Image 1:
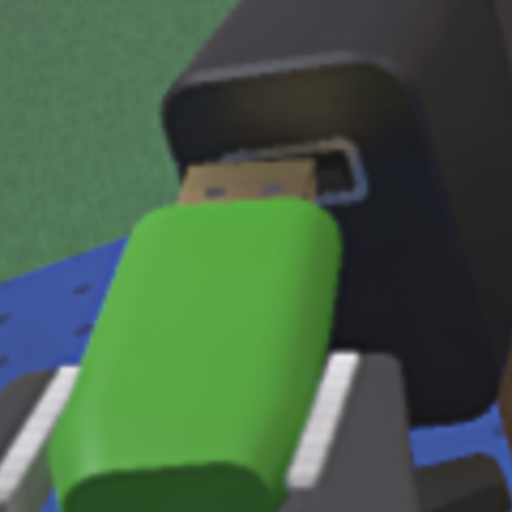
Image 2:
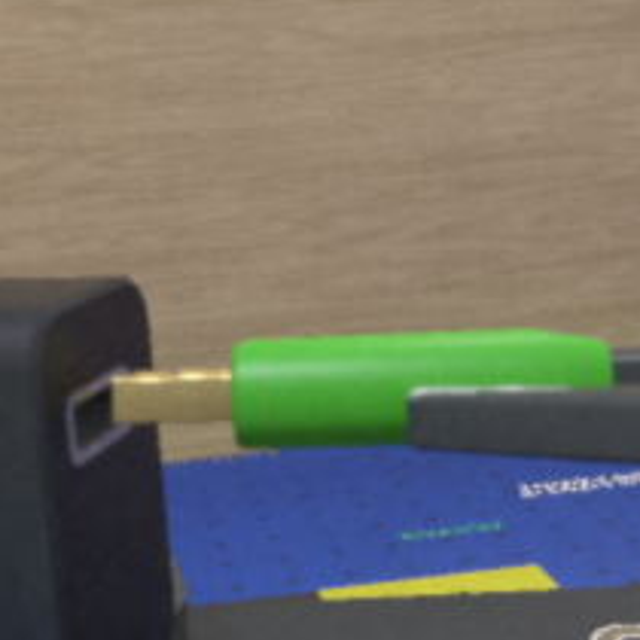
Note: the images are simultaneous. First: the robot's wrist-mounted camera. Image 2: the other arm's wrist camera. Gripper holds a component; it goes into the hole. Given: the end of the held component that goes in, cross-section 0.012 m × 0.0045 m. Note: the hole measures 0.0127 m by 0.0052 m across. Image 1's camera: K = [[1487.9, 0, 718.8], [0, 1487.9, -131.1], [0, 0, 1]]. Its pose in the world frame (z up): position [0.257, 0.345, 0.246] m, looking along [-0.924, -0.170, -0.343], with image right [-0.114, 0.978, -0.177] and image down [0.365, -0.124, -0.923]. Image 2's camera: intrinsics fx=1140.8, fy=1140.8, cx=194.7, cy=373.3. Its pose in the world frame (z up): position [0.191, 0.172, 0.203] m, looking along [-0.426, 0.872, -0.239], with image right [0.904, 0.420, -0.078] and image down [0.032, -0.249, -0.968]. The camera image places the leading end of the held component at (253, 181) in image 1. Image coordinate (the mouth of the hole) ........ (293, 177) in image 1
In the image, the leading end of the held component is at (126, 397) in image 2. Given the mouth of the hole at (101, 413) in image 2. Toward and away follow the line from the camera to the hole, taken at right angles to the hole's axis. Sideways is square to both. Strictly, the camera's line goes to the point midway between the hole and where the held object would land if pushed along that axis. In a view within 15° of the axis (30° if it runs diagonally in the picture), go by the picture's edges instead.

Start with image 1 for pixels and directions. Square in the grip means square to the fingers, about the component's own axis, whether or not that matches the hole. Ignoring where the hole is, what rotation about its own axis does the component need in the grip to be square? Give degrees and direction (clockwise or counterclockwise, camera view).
4° counterclockwise
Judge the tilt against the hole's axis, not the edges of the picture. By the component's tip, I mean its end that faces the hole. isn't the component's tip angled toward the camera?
no
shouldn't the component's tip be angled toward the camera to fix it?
yes
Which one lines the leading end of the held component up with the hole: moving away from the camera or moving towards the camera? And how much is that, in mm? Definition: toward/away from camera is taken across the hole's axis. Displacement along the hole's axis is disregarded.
0.4 mm away
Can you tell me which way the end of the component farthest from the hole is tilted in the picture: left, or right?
Right
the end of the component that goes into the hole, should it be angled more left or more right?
right
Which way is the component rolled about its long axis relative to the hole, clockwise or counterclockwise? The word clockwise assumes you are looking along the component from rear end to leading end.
clockwise
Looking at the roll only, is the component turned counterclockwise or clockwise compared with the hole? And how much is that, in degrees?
12 deg clockwise
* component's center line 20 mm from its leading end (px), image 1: (223, 297)
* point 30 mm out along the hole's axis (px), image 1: (182, 371)
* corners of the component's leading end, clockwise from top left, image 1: (189, 164), (313, 157), (316, 197), (193, 204)
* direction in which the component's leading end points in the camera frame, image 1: [-0.16, -0.32, 0.93]
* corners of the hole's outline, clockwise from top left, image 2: (71, 406), (123, 374), (128, 420), (76, 456)
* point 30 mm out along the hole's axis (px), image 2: (383, 422)
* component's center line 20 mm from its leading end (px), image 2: (323, 390)
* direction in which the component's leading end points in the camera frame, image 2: [-0.98, 0.04, 0.17]
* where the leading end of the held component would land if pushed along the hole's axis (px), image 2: (90, 396)
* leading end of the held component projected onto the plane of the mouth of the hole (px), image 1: (267, 159)
